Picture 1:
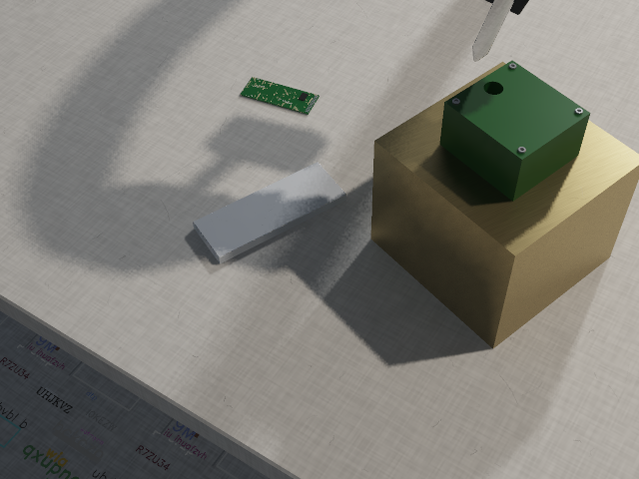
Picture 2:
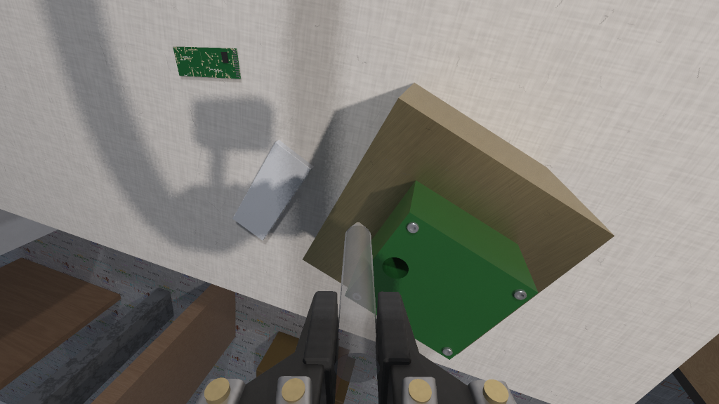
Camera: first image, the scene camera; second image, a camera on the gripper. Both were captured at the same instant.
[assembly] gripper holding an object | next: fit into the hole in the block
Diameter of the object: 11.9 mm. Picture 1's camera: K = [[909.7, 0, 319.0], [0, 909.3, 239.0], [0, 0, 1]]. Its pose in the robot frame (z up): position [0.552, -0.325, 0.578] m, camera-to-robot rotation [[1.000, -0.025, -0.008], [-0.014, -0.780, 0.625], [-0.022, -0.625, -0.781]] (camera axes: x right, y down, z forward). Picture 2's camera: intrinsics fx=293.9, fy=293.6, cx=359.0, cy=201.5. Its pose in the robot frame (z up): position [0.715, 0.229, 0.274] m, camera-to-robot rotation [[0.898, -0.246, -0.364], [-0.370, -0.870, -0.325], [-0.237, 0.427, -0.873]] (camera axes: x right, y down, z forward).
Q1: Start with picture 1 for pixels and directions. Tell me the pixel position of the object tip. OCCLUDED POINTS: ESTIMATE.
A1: (475, 60)
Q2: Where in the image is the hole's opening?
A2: (493, 88)
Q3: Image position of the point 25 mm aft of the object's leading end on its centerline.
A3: (487, 34)
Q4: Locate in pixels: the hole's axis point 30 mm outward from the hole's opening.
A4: (499, 53)
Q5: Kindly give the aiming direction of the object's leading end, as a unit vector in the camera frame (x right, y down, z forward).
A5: [-0.20, 0.55, 0.81]
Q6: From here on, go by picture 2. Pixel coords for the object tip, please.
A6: (358, 224)
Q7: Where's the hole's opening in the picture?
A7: (395, 268)
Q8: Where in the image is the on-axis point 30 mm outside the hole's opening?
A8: (385, 312)
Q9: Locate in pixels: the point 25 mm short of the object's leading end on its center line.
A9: (357, 255)
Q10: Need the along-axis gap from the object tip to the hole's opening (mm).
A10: 0.5
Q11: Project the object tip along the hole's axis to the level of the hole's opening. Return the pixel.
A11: (358, 224)
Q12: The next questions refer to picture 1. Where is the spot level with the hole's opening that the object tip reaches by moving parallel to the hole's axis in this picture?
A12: (475, 60)
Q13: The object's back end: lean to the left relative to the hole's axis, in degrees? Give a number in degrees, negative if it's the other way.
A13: -14
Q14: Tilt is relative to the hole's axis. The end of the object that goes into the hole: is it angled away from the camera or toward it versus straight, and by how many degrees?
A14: Away from the camera, 2°
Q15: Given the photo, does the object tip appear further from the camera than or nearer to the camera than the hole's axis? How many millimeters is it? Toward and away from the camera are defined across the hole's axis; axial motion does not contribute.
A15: 26.0 mm further
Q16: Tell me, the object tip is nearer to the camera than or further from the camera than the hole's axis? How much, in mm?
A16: 26.0 mm further
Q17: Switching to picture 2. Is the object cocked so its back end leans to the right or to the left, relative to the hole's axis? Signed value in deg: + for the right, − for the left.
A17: 13
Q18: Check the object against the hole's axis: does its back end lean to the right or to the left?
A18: right
